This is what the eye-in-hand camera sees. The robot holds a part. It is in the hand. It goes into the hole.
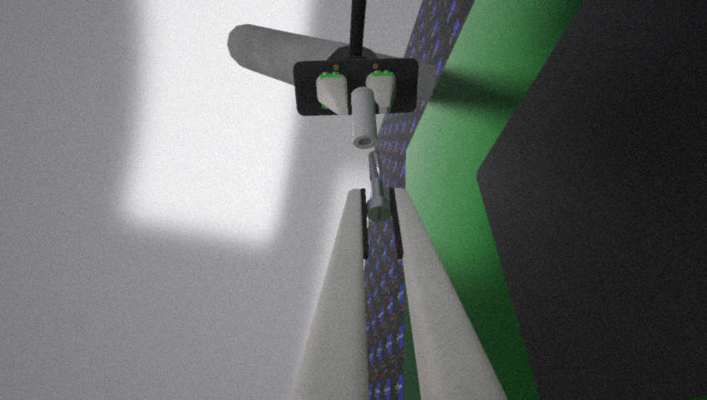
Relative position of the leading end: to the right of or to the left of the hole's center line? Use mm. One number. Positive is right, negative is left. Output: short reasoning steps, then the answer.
Leading end at (373, 155), hole at (365, 142)
Gap along the axis ≈ 1.2 mm
Pushed straight in, it lands at (373, 153)
Its miss has a component of 7.6 px right
Scale that way ≈ 1.92 px/mm
Offset = 7.6 / 1.92 = 4.0 mm
=> +4.0
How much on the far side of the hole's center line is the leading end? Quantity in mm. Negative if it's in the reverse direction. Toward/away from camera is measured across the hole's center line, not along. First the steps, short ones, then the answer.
Leading end at (373, 155), hole at (365, 142)
Gap along the axis ≈ 1.2 mm
Pushed straight in, it lands at (373, 153)
Its miss has a component of 11.3 px to the far side
Scale that way ≈ 1.03 px/mm
Offset = 11.3 / 1.03 = 11.0 mm
=> +11.0
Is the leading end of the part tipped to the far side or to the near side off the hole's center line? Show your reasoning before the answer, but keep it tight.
If it were straight, the part would be seen about 59° from end-on
It's seen about 36° from end-on
Its rear end leans 59 - 36 = 23° to the near side, so its leading end points to the far side
=> far side
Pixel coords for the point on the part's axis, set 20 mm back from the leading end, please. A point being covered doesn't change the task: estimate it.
(375, 179)
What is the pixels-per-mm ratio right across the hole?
2.0
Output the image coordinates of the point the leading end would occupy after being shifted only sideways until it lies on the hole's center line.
(365, 144)
